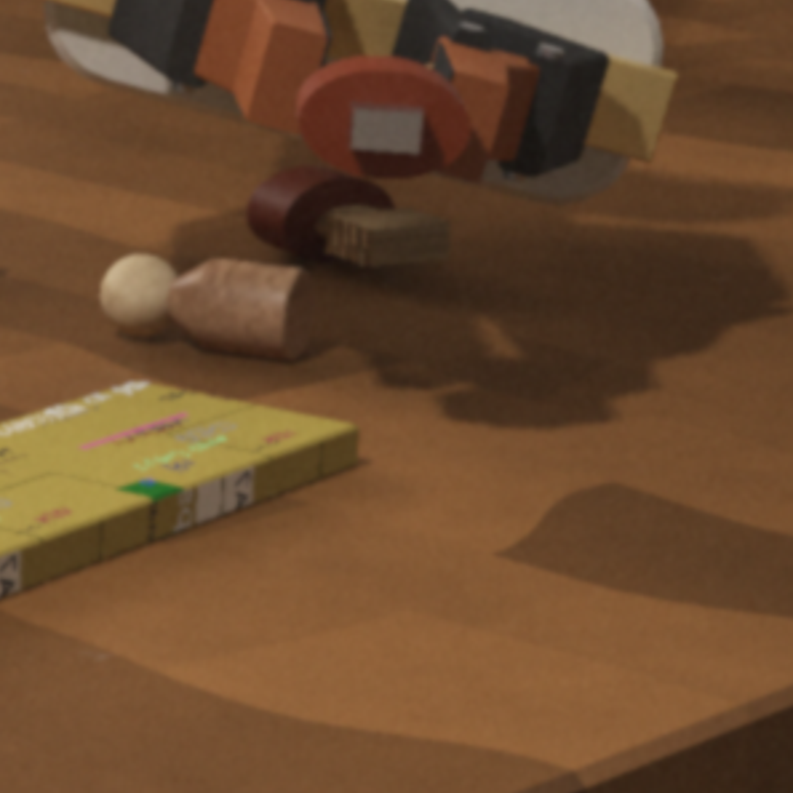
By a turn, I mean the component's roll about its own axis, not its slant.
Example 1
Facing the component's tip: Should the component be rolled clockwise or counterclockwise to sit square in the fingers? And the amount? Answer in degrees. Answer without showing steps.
Clockwise, 10.8°
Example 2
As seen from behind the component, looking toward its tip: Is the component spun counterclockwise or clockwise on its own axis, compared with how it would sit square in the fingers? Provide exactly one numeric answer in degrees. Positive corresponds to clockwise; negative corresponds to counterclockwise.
10.8
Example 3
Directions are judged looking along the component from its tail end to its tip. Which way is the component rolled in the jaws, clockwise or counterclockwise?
Clockwise
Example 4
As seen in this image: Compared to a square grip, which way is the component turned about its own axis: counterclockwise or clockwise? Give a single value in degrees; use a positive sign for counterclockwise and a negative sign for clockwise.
10.8
